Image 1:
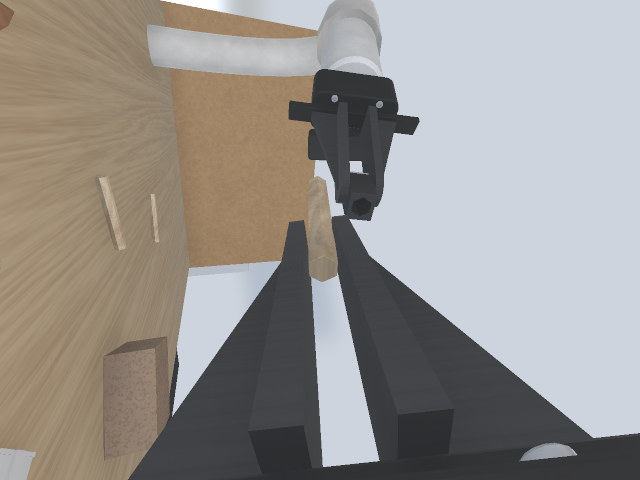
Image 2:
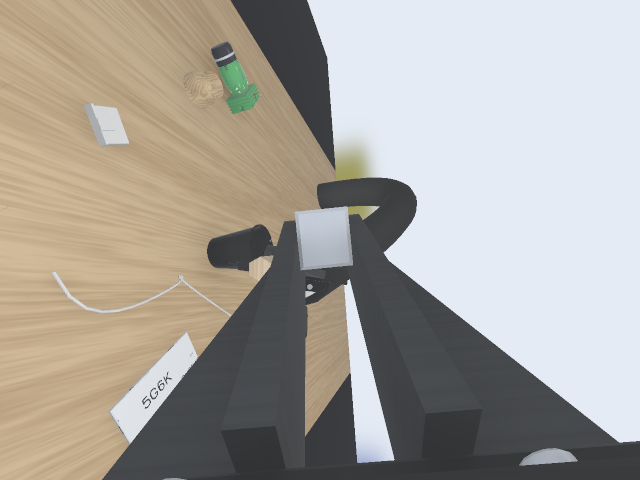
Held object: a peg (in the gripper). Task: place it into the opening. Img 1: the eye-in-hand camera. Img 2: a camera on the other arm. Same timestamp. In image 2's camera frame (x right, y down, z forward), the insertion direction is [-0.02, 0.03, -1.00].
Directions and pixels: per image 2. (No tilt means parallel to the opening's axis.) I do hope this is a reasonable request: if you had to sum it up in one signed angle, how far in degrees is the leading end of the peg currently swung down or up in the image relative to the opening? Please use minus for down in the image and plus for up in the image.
+4°

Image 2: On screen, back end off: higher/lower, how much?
Lower, 4°

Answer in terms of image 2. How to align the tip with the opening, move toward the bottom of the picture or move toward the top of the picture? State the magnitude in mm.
14 mm up

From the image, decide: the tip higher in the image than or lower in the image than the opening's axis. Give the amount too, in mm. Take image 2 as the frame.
14 mm lower

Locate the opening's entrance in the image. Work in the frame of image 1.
x=361, y=207

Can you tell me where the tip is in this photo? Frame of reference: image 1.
x=317, y=185

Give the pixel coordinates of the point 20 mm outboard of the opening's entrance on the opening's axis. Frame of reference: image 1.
x=366, y=225

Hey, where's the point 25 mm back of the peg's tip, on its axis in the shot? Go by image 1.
x=318, y=203

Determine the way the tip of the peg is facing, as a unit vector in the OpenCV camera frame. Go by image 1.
[-0.01, -0.52, 0.86]

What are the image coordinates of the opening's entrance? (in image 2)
x=322, y=236

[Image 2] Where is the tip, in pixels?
x=259, y=269

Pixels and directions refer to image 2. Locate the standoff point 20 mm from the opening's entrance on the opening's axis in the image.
x=322, y=235

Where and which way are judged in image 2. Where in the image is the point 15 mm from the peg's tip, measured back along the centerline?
x=266, y=267

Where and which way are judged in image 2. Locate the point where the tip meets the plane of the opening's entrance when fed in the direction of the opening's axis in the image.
x=259, y=269

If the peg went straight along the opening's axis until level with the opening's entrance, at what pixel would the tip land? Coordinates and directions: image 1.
x=317, y=184
